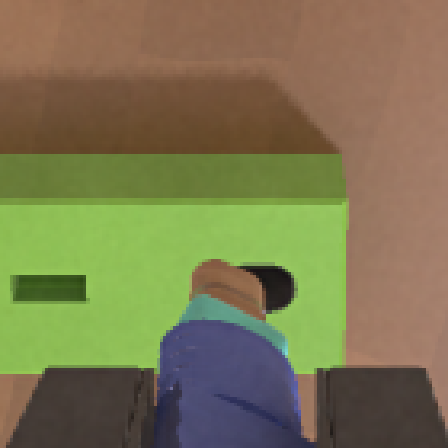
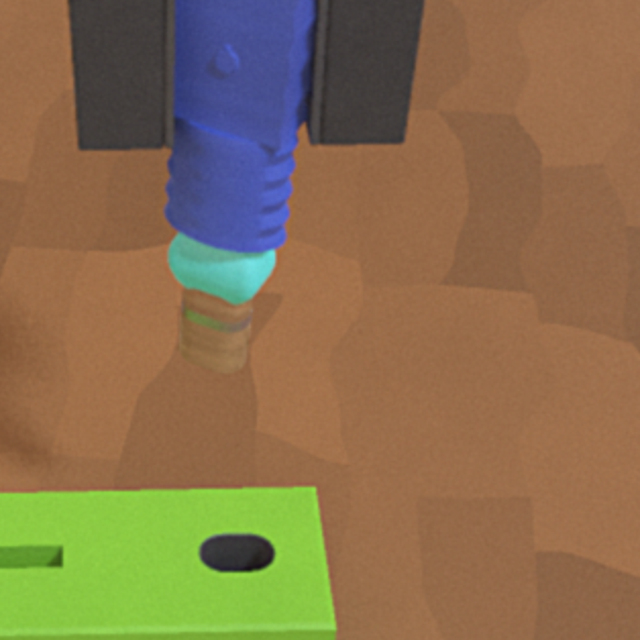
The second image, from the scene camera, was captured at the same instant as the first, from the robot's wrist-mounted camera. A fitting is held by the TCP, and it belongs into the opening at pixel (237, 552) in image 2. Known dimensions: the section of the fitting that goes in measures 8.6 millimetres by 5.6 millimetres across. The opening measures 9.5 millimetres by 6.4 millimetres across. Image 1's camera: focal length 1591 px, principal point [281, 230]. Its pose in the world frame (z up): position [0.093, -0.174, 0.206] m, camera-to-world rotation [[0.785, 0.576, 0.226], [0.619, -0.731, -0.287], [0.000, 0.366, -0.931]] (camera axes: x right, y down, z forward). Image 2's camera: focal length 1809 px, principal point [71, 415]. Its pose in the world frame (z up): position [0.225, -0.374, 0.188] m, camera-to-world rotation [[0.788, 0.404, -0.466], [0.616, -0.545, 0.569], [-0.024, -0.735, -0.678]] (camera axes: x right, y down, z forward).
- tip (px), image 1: [226, 286]
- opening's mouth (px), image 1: [258, 288]
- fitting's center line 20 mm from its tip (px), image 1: [228, 367]
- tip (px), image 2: [212, 355]
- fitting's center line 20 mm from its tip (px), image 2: [224, 224]
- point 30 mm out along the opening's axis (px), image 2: [246, 375]
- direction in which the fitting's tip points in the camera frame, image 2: [-0.02, 0.73, 0.69]
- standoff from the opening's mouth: 24 mm
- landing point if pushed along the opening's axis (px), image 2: [207, 493]
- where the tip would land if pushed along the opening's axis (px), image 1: [232, 210]

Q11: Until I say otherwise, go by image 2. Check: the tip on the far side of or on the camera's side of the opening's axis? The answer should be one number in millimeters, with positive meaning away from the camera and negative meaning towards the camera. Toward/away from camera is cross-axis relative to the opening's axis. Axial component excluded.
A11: 10

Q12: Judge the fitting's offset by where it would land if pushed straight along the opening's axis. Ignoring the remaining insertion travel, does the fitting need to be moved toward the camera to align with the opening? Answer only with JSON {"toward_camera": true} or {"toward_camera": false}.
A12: {"toward_camera": true}

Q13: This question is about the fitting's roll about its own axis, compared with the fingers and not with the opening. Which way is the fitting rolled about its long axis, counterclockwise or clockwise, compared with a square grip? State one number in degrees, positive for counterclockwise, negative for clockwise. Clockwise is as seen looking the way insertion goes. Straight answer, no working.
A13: -29

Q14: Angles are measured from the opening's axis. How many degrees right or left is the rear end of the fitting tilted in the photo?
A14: 2° right.

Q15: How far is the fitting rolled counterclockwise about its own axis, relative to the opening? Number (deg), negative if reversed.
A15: -29

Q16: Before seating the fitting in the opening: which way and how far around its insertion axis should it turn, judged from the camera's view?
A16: counterclockwise 29°

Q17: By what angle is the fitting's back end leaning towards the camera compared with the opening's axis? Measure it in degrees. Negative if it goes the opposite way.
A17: 0

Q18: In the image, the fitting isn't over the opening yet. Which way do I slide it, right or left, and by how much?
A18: Right, 4 mm

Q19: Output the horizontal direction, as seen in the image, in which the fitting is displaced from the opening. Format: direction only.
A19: left

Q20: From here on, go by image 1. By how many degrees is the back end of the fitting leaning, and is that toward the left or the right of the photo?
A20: 2°, toward the right.

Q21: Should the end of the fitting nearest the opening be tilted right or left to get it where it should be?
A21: right
